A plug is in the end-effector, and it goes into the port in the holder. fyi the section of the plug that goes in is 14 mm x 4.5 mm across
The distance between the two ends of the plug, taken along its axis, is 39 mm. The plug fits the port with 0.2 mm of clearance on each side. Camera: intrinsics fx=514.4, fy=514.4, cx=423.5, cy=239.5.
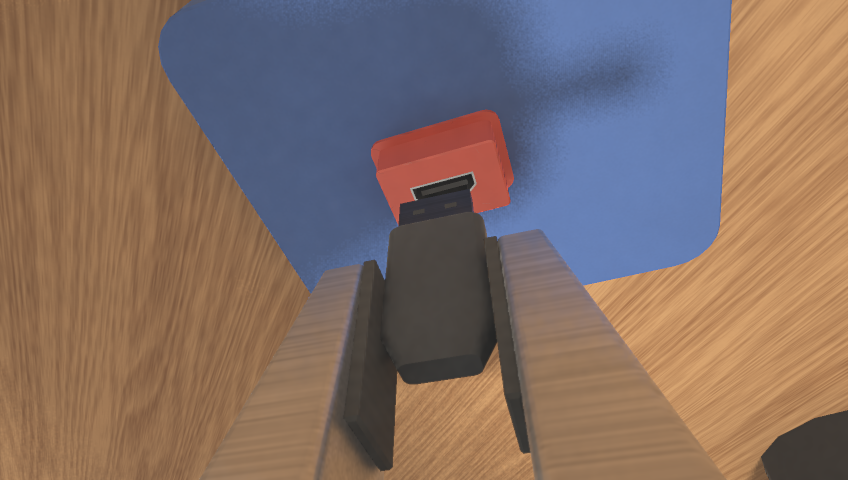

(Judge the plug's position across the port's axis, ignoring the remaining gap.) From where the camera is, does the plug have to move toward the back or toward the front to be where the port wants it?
back
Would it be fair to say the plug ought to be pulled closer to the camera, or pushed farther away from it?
pushed
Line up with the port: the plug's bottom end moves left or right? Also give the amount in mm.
right, 1.7 mm
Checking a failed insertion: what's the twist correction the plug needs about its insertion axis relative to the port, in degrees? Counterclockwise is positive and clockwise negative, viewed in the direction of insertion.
3°
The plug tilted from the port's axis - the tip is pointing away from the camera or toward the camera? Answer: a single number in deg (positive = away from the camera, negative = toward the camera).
0
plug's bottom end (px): (437, 204)
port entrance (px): (444, 189)
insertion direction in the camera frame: [0.01, -0.64, 0.77]
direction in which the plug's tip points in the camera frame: [0.01, -0.64, 0.77]
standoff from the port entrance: 17.6 mm
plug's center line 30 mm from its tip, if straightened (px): (439, 319)
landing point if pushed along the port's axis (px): (436, 158)
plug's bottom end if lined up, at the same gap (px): (446, 237)
